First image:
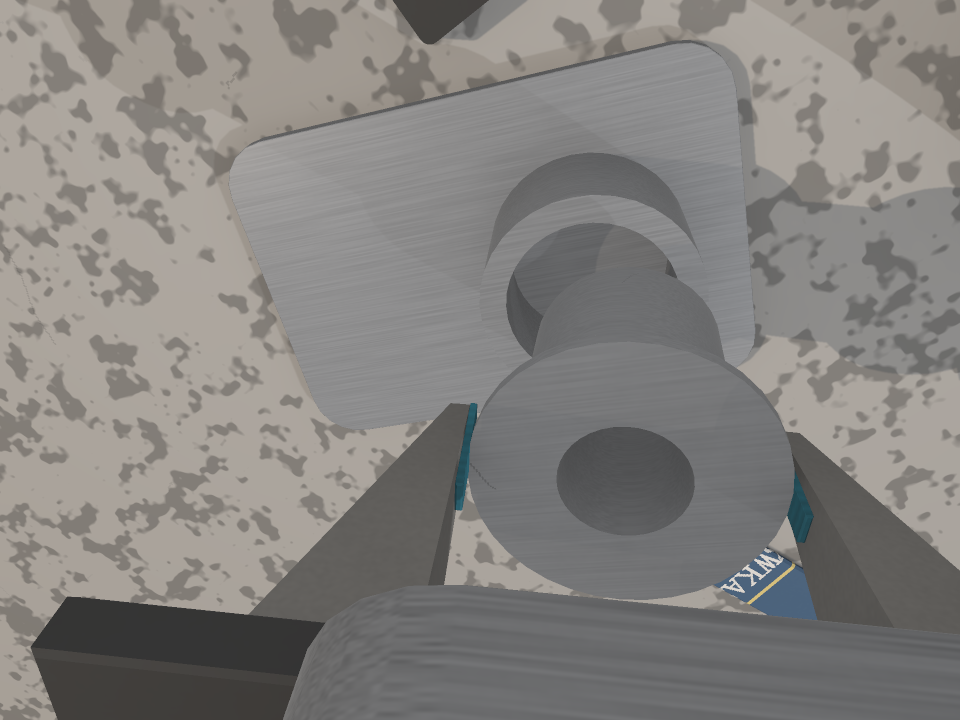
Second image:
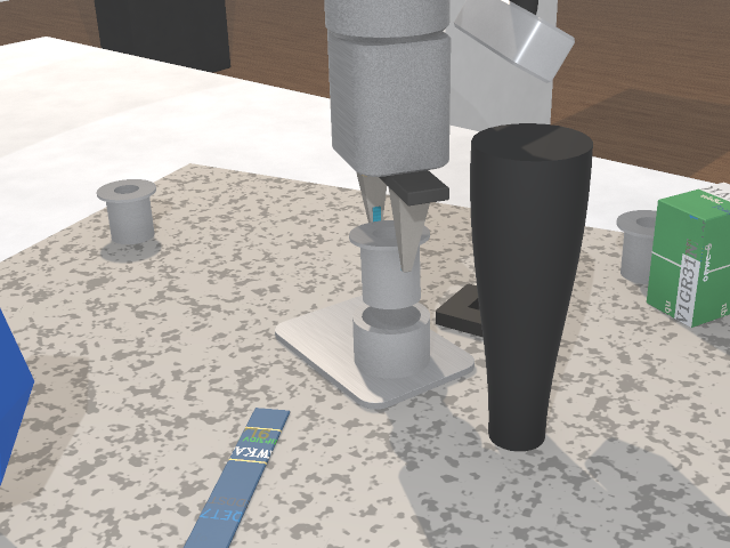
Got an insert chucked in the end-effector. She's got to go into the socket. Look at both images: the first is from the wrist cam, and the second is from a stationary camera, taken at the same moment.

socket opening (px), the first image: [592, 304]
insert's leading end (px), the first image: [626, 351]
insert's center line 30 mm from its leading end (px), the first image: [624, 464]
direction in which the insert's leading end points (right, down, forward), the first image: [0.17, -0.48, 0.86]
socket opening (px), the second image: [391, 315]
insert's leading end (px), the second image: [391, 297]
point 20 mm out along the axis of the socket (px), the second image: [390, 279]
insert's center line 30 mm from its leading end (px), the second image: [389, 240]
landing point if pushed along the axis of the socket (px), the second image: [392, 320]
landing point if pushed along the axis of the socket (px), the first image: [621, 315]
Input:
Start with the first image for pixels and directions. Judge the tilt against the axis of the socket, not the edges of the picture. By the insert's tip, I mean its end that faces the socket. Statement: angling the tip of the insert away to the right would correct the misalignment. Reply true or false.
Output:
false
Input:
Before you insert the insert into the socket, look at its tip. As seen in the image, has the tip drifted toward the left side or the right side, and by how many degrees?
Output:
The right side, 4 degrees
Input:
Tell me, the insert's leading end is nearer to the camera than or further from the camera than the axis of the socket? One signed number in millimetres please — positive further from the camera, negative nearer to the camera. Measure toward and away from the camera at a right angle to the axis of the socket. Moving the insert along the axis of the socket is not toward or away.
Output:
2.6
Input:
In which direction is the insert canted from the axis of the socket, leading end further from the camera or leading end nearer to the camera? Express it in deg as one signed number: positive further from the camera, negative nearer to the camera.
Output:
1
